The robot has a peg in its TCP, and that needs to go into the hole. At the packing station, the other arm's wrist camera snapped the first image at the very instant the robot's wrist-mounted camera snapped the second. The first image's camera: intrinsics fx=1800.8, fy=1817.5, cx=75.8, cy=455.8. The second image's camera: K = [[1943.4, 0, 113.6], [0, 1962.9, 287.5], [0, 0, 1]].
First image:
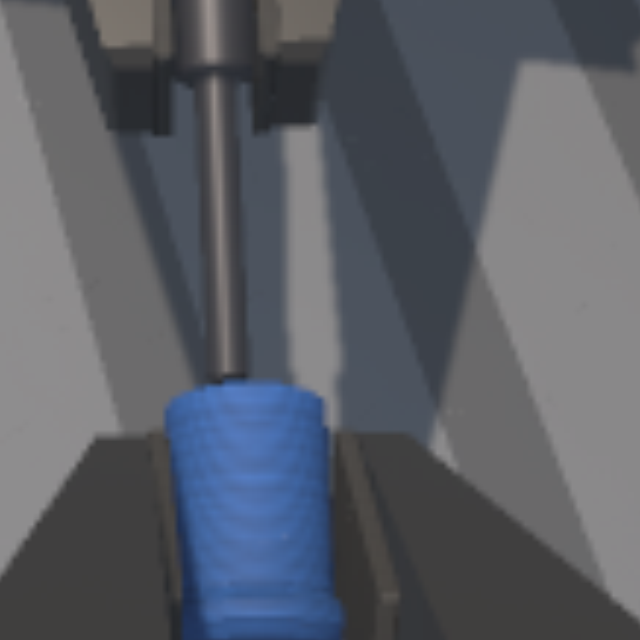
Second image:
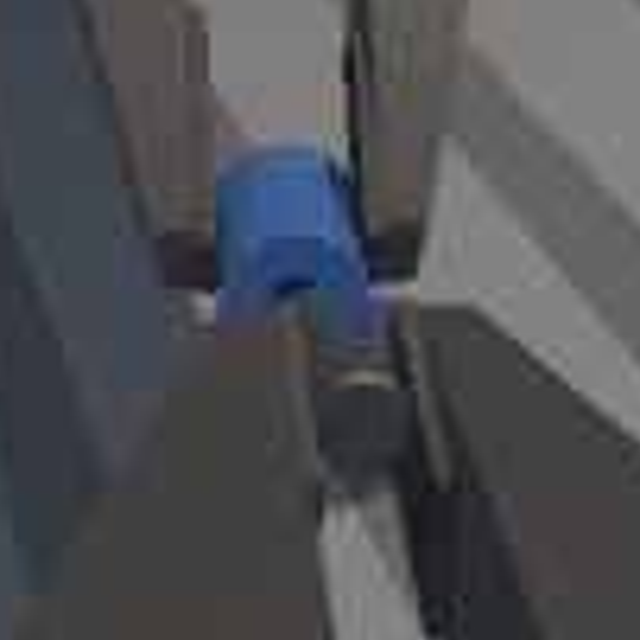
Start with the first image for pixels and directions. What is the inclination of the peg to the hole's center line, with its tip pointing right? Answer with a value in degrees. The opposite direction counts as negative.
1
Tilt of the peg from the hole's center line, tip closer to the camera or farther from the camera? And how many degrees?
farther, 12°
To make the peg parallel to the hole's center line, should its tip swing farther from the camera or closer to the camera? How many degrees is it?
closer, 12°
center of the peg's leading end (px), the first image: (228,381)
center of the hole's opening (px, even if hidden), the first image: (245,405)
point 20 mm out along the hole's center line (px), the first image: (239,214)
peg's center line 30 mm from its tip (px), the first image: (215,78)
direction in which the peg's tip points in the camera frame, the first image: [0.04, 1.00, -0.07]
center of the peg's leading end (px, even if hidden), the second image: (311,306)
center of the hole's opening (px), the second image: (294,300)
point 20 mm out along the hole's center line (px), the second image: (306,383)
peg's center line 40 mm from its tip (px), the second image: (355,405)
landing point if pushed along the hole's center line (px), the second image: (309,297)
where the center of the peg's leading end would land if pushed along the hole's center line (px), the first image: (229,405)
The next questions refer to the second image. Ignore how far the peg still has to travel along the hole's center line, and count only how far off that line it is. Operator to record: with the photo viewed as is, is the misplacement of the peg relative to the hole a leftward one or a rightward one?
Rightward
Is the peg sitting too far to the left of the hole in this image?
No
